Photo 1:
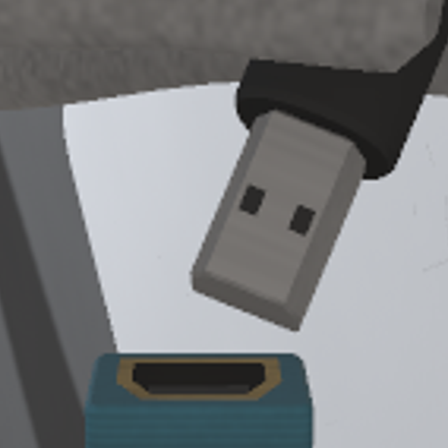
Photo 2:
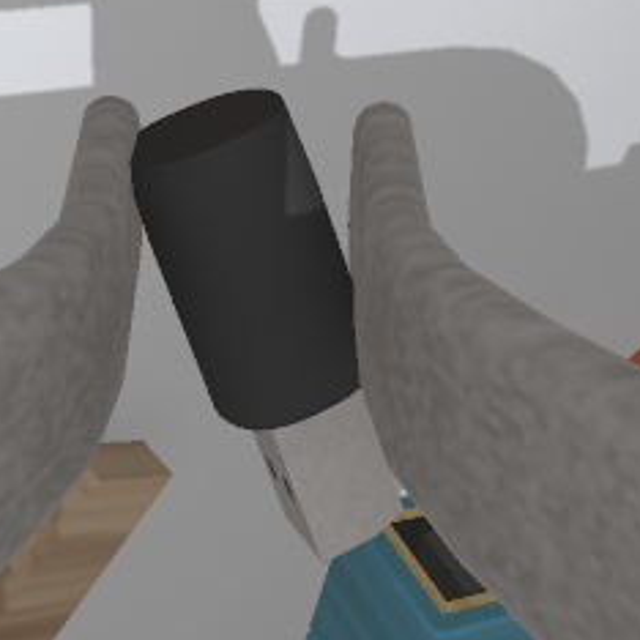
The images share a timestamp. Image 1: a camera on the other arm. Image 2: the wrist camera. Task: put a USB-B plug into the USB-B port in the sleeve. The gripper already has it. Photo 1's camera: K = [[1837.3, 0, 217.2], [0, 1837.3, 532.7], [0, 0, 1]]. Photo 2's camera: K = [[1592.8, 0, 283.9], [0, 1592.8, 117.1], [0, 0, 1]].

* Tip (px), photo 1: (243, 301)
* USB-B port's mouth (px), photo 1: (199, 378)
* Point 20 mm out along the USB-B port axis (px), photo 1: (198, 51)
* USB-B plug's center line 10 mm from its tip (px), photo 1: (300, 166)
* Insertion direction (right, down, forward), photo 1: [0.00, 0.94, 0.34]
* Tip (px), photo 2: (347, 519)
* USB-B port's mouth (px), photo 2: (457, 552)
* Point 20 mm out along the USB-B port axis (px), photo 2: (534, 348)
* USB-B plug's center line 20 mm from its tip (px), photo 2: (261, 288)
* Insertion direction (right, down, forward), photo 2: [-0.22, 0.86, 0.47]
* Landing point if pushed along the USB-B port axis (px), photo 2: (338, 547)
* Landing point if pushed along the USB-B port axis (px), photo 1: (243, 342)
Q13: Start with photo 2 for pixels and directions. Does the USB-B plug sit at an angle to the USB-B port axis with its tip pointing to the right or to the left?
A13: Right
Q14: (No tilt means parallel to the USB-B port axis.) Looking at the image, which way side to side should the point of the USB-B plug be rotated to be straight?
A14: Left
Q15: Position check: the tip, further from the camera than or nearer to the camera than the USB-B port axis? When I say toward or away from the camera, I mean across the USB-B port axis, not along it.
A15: Nearer
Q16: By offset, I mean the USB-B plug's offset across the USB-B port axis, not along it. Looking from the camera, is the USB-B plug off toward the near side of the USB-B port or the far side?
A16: Near side
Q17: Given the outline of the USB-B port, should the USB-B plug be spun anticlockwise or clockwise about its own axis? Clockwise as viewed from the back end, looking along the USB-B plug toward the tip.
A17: Anticlockwise
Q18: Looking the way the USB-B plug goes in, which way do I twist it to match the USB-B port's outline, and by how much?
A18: Counterclockwise, 6.6°
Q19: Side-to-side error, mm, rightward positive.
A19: -9 mm
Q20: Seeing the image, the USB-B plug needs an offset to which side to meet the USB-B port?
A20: The right
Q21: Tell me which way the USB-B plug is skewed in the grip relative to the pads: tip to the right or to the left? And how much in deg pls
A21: Right, 20.1°
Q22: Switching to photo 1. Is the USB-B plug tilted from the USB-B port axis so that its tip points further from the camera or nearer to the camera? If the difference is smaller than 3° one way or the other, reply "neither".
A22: Nearer
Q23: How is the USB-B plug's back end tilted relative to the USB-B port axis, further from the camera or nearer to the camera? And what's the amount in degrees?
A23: Further, 24.7°
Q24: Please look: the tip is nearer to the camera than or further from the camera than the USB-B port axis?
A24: Further
